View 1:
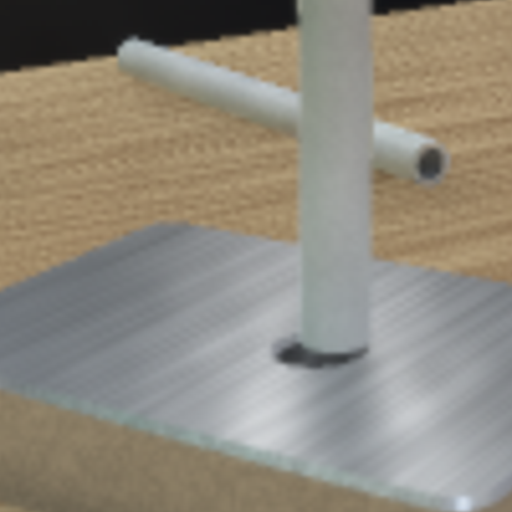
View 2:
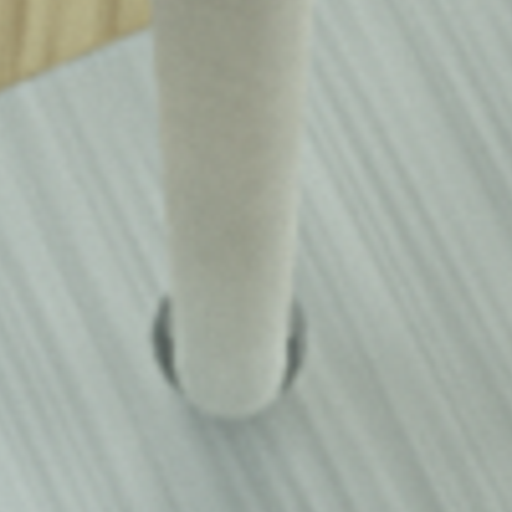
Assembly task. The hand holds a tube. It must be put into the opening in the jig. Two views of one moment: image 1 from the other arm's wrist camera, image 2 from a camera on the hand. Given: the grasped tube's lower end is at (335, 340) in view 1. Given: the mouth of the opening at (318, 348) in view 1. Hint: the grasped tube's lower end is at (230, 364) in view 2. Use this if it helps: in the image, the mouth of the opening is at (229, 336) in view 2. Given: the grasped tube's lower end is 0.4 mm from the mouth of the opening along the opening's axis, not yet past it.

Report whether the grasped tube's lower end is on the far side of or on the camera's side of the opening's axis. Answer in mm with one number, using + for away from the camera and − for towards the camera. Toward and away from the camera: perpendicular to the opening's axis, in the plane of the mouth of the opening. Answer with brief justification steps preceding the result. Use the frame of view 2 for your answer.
View 2: tip at (230, 364), opening at (229, 336)
View 1: tip at (335, 340), opening at (318, 348)
Let g be the gap along the axis, d the offset away from view 2's camera, and s the offset to the right in view 2
s ≈ 0.0 mm
In view 2 it looks -2.2 mm out along the axis: 0.35 g + 0.94 d = -2.2
In view 1 it looks 0.8 mm out along the axis: 0.93 g - 0.18 d + 0.33 s = 0.8
Solving: g = 0.4 mm, d = -2.5 mm
Answer: -2.5
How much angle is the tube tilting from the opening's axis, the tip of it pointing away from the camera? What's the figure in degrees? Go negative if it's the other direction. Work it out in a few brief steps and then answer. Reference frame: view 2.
If it were straight, the tube would be seen about 20° from end-on
It's seen about 17° from end-on
Its back end leans 20 - 17 = 3° towards the camera, so its tip points away from the camera
Answer: 3
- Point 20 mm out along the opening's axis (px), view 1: (310, 195)
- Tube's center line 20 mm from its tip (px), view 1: (336, 186)
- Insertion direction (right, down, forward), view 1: [0.08, 0.96, 0.25]
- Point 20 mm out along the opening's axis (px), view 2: (229, 239)
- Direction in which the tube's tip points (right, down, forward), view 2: [0.01, 0.18, 0.98]
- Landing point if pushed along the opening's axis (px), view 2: (230, 365)
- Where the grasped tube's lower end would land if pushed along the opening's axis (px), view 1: (335, 343)
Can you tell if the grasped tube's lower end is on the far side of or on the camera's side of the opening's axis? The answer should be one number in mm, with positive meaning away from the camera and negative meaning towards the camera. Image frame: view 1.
1.2
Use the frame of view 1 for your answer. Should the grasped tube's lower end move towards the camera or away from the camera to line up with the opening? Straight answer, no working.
Towards
